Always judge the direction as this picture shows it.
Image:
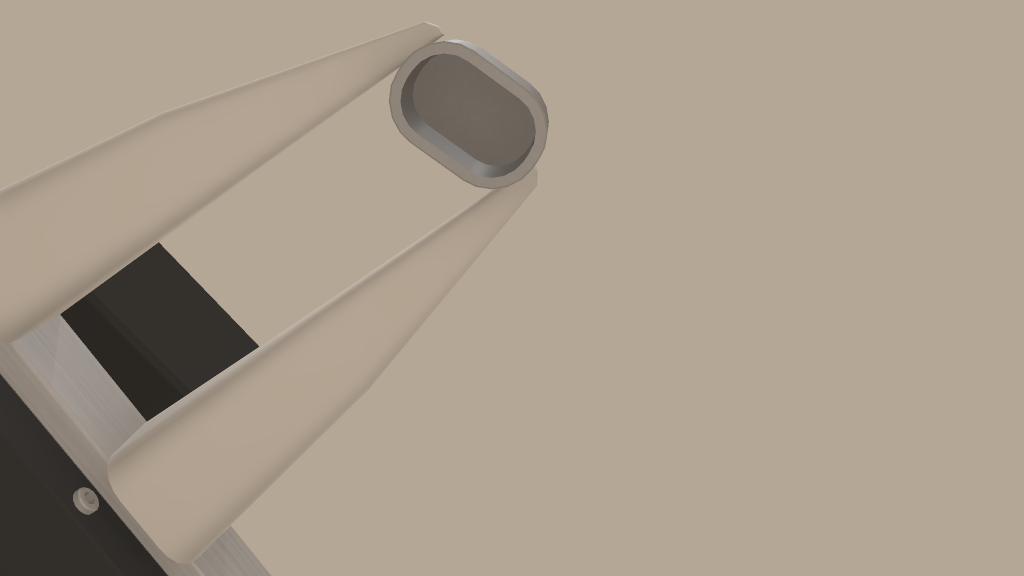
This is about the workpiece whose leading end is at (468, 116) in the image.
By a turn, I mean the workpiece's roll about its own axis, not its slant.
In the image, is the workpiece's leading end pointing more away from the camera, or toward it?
toward
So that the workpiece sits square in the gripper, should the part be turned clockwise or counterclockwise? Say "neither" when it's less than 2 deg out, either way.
clockwise
